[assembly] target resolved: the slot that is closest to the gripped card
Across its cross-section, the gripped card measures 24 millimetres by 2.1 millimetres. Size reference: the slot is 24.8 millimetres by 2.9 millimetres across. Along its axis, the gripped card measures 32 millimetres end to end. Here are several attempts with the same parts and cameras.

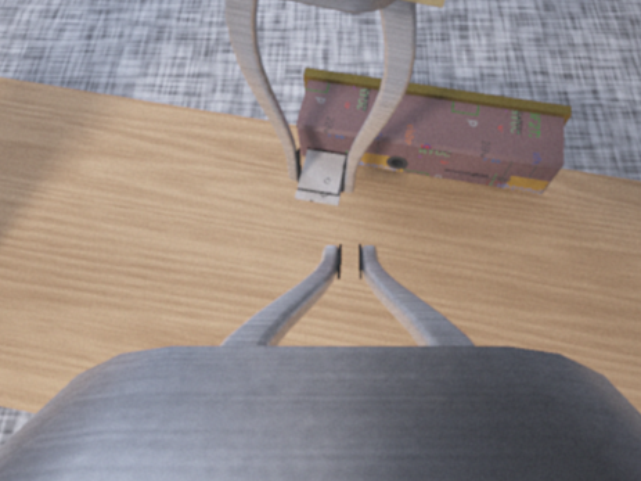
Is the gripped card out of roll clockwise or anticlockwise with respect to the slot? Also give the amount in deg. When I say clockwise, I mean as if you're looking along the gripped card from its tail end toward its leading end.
0.0°

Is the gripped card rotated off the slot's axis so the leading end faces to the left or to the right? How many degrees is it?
0.0°

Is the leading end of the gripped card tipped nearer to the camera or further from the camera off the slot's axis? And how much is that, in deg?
0.0°

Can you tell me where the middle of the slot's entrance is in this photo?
[328, 152]

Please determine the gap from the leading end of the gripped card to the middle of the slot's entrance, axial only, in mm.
1 mm

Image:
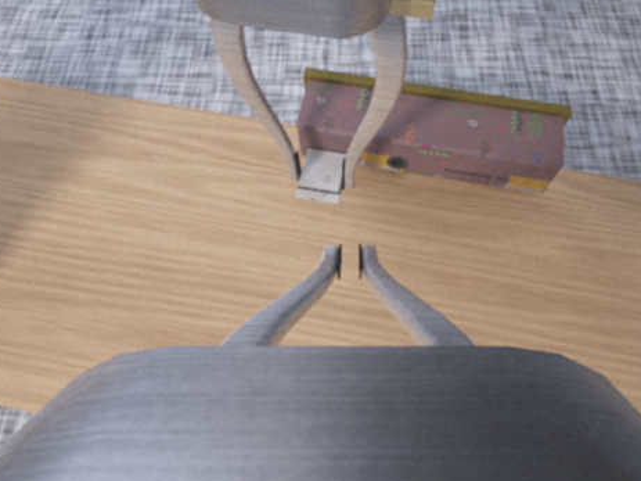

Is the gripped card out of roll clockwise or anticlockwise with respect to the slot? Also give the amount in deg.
0.0°

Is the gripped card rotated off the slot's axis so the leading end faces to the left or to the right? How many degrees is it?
0.0°

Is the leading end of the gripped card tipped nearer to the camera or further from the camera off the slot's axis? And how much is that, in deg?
0.0°

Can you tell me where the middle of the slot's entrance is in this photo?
[328, 152]

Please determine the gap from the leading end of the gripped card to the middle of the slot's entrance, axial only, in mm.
0 mm

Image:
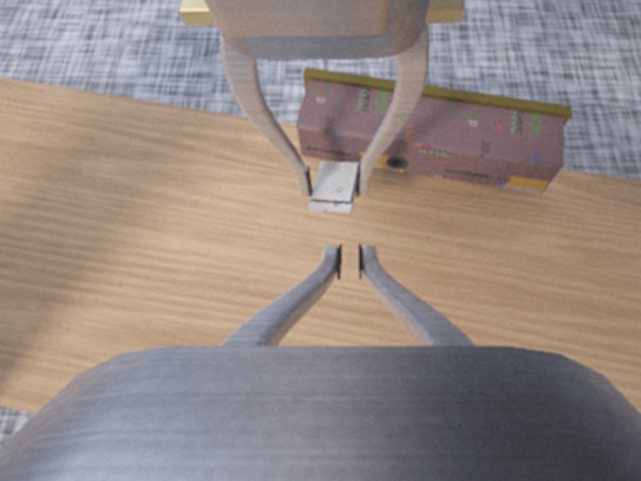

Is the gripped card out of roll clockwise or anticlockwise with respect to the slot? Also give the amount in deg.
Anticlockwise, 11.7°

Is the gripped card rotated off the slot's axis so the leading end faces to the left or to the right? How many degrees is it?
Right, 0.8°

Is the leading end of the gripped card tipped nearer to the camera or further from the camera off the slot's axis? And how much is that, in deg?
Further, 0.3°

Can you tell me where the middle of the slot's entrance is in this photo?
[328, 152]

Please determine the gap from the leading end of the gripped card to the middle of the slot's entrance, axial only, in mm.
6 mm

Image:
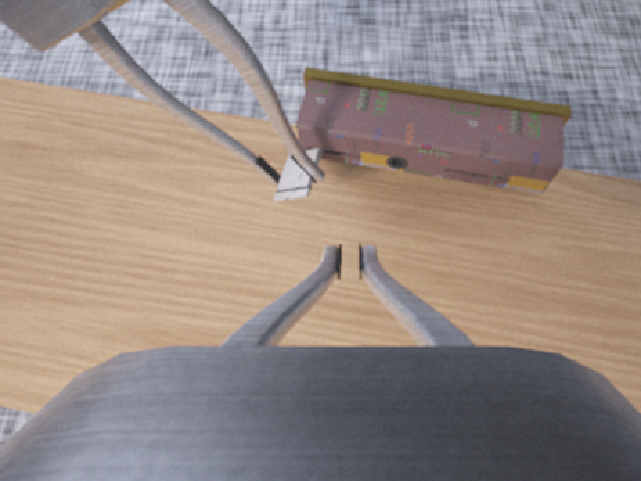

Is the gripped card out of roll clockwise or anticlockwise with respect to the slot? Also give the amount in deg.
Anticlockwise, 31.9°

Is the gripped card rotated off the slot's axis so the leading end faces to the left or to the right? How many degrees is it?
Right, 2.8°

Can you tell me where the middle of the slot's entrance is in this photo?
[328, 152]

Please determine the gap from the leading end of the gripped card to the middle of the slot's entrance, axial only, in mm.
1 mm

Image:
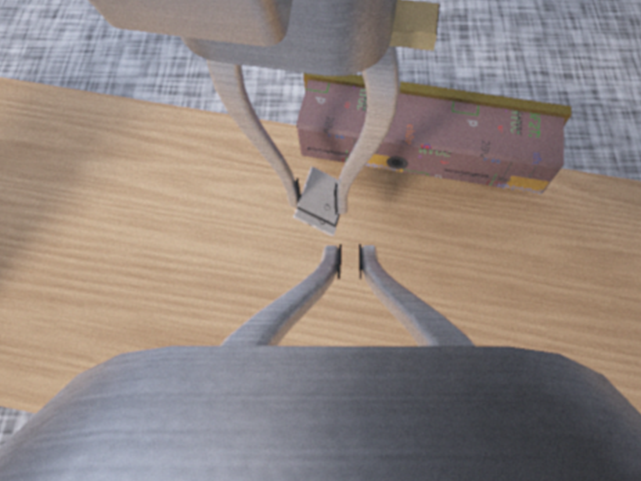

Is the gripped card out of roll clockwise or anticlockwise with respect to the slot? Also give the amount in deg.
Clockwise, 29.8°

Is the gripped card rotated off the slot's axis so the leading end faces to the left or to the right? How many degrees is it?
Right, 4.4°

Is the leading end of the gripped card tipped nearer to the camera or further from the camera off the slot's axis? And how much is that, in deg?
Nearer, 1.9°

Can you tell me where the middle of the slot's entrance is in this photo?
[328, 152]

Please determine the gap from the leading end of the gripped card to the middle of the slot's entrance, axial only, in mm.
17 mm

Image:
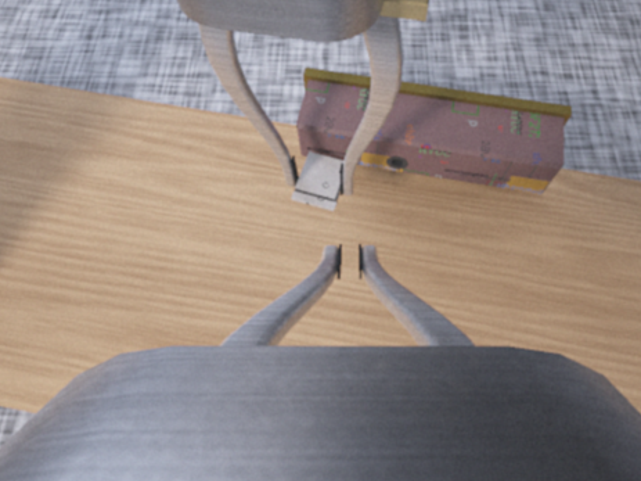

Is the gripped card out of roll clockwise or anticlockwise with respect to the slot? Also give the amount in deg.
Clockwise, 3.0°

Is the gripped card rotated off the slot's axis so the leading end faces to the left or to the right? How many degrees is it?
Right, 5.2°

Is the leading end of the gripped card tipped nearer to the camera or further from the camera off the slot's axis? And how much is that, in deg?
Further, 0.9°

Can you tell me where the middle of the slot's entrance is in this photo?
[328, 152]

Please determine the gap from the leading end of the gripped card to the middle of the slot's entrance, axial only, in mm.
5 mm
